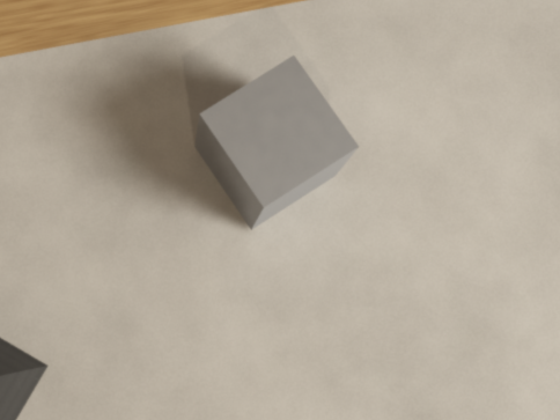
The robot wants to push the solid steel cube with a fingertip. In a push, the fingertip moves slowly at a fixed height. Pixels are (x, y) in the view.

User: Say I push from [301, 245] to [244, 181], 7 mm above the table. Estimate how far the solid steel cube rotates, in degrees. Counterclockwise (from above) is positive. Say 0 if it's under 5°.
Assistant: -39
